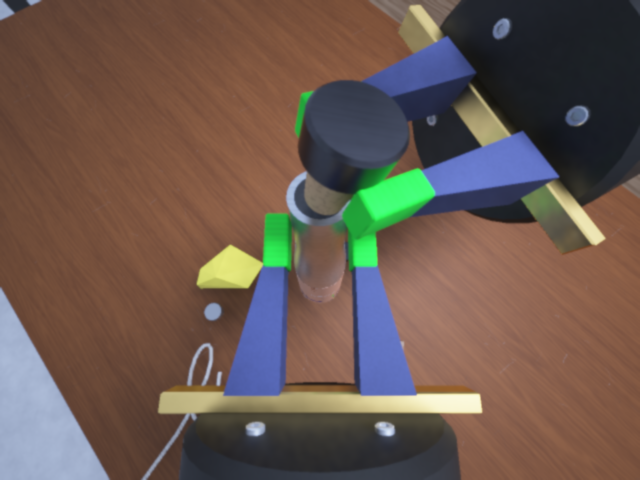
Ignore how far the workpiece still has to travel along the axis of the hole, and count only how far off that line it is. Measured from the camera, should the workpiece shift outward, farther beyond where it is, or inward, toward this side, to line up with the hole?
Outward
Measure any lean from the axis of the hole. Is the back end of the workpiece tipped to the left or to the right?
right
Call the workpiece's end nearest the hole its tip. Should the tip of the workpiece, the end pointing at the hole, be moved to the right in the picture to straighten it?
Yes
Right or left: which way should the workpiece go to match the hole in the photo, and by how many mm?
Left, 2 mm
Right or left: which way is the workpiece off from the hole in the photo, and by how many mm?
Right, 2 mm
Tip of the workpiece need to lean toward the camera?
Yes
